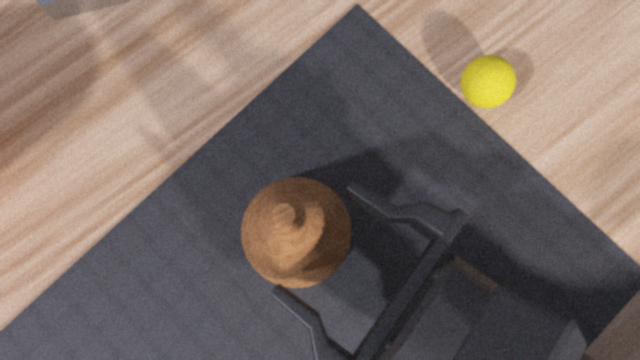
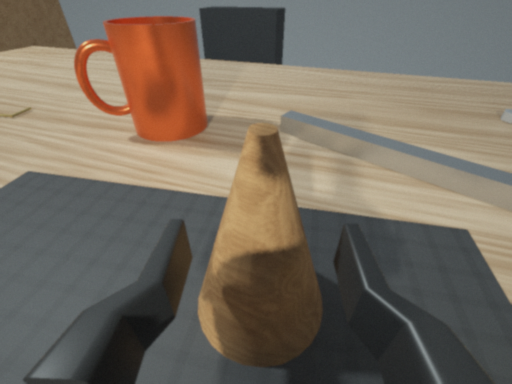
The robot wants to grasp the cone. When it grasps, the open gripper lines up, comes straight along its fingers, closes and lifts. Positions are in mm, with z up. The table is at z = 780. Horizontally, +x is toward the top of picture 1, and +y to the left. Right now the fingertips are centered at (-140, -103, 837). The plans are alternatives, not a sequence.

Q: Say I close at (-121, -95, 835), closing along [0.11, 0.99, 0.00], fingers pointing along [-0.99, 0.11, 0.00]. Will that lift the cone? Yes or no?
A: No

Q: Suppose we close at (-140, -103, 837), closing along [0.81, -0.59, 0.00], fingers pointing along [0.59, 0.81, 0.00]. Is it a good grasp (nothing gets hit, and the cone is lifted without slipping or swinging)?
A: No
